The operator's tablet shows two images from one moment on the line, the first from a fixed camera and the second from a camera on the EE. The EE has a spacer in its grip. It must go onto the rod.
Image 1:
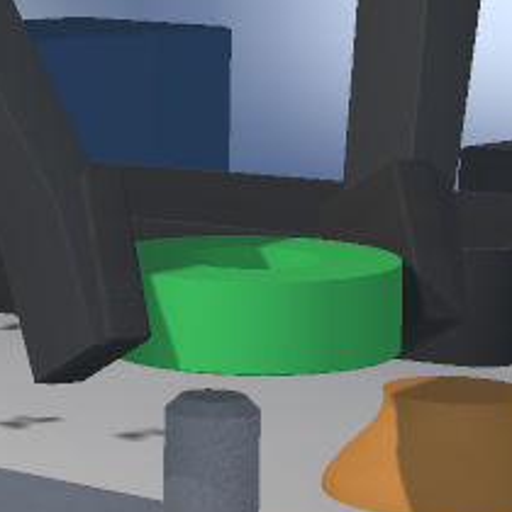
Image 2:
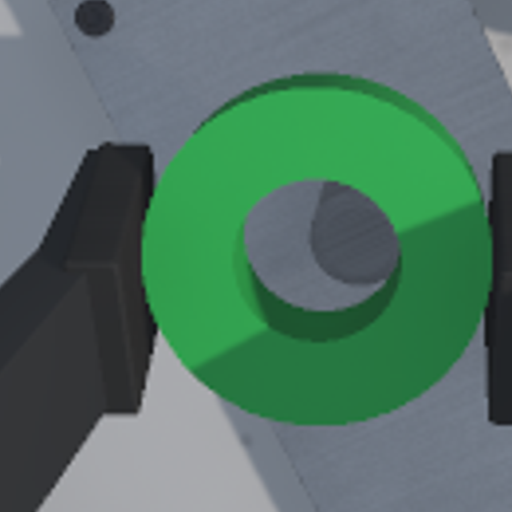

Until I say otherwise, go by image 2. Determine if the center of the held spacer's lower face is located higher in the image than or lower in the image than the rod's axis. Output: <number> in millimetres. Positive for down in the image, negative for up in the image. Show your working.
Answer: Leading end at (323, 235), rod at (358, 241)
Gap along the axis ≈ 7.3 mm
Pushed straight on, it lands at (326, 222)
Its miss has a component of 19.2 px up in the image
Scale that way ≈ 7.06 px/mm
Offset = 19.2 / 7.06 = 2.7 mm
Answer: -2.7
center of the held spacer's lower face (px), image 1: (249, 346)
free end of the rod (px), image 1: (212, 395)
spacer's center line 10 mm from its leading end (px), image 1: (249, 278)
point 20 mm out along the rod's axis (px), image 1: (214, 258)
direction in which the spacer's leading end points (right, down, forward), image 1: [0.00, 1.00, 0.05]
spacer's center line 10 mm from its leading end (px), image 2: (318, 255)
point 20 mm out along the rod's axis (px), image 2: (351, 282)
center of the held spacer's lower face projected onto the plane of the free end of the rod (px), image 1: (248, 396)
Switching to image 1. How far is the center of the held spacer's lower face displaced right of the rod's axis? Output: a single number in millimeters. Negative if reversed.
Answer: 5.1
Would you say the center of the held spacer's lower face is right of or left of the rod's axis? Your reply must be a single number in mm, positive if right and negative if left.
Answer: 5.1
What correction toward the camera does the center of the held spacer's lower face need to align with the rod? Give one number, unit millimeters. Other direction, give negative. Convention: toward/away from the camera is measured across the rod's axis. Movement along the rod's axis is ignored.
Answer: -0.3
